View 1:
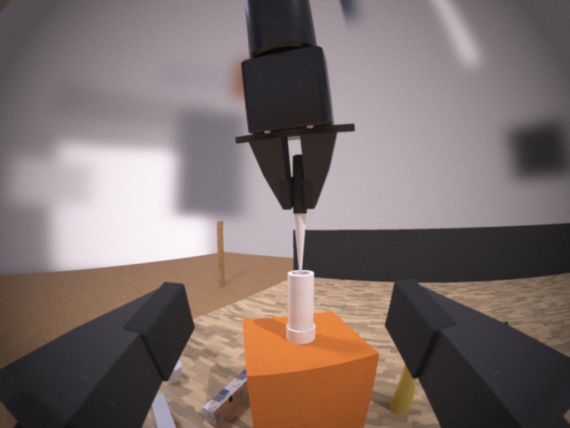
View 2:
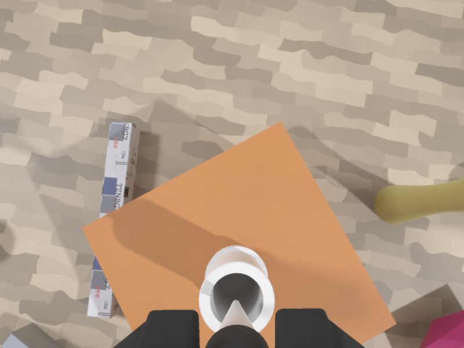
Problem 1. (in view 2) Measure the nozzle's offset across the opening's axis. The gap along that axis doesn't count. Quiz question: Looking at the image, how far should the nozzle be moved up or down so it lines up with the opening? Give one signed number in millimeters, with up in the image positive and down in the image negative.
+0.8 mm
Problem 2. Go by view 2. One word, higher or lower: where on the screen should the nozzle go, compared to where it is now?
higher
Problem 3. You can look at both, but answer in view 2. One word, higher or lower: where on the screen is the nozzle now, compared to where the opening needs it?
lower
